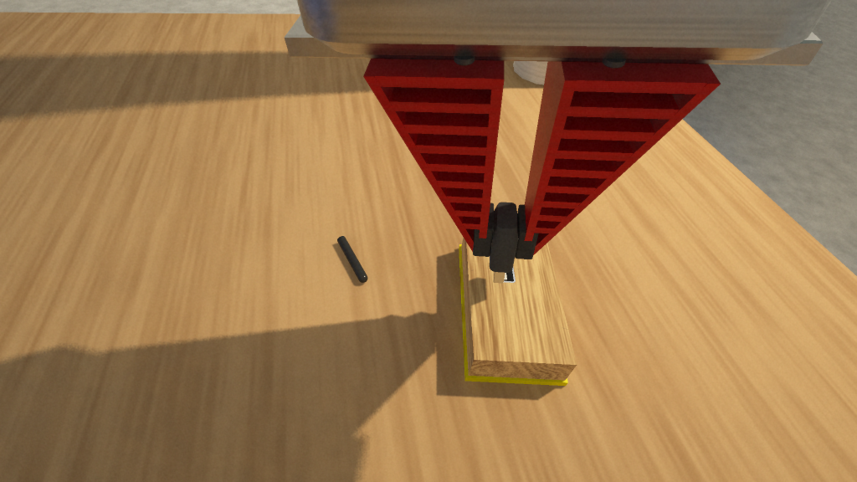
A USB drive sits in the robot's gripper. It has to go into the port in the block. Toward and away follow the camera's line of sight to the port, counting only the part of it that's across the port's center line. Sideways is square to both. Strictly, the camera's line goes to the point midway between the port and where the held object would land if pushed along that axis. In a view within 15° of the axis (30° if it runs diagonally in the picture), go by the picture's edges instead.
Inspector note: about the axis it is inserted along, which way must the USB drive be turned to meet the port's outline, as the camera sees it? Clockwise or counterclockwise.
counterclockwise

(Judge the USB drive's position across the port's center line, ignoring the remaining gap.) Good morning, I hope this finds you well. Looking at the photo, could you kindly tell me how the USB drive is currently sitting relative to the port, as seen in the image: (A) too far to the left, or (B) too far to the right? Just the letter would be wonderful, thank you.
A

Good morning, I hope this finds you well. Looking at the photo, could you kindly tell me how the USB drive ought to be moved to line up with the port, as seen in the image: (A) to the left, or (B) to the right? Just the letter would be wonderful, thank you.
B

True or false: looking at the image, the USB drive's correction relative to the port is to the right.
True

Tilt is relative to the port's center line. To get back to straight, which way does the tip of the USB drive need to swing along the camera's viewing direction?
Toward the camera

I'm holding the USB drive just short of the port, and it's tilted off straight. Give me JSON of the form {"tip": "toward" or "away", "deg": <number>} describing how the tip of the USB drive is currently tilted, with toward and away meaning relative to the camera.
{"tip": "away", "deg": 4}

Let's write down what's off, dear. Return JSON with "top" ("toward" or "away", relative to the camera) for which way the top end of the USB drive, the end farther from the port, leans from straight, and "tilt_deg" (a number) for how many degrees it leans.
{"top": "toward", "tilt_deg": 4}

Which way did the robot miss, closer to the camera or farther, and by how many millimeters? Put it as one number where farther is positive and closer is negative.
-9.9 mm

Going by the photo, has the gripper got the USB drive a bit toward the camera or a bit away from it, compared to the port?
A bit toward the camera, 9.9 mm.

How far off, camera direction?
9.9 mm too close to the camera.

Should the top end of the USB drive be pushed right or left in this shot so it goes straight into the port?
Right.

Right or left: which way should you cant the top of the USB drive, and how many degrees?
Right, 6 degrees
